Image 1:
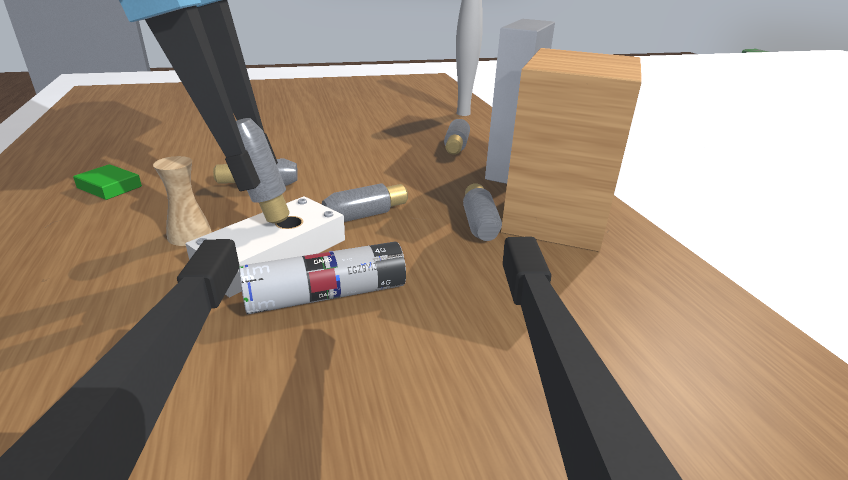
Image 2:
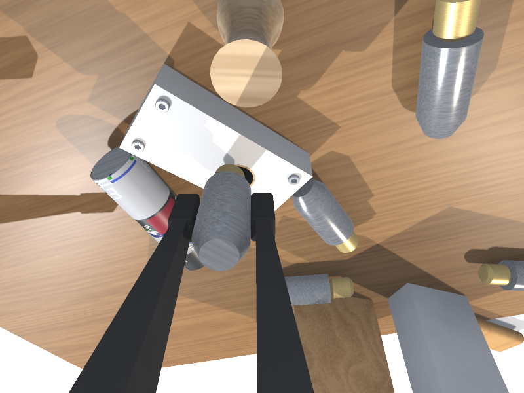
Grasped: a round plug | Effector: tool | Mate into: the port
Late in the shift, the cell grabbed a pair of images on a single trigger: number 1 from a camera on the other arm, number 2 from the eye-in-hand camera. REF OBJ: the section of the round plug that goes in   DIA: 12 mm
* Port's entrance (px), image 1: [289, 222]
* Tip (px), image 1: [279, 219]
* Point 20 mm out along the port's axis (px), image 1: [285, 186]
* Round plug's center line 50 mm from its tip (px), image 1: [238, 123]
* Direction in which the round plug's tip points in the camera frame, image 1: [0.24, 0.85, 0.46]
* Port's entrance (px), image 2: [238, 177]
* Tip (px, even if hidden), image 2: [229, 175]
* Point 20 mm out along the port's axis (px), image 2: [235, 213]
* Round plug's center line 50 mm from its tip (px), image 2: [219, 254]
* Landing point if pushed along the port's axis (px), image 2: [230, 170]
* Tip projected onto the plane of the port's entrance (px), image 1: [280, 224]

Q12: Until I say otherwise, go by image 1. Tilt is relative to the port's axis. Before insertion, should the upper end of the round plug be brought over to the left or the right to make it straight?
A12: right

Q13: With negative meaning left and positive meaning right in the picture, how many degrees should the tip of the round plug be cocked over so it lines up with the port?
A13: -14°

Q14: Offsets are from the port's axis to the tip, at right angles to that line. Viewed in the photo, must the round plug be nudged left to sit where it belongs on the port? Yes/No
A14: No

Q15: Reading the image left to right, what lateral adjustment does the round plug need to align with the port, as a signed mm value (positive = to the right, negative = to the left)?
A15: +5 mm

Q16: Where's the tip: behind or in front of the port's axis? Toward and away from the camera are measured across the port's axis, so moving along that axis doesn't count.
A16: In front

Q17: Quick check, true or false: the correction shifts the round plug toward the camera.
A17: False

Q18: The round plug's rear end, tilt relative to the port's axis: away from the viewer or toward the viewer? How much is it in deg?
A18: Away, 7 degrees

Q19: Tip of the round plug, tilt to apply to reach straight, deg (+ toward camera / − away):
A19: -7°

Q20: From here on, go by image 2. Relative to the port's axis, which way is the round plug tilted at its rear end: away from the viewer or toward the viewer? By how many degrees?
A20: Toward, 16 degrees

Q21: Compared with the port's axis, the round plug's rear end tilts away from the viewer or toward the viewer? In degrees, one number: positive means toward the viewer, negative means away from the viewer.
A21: 16
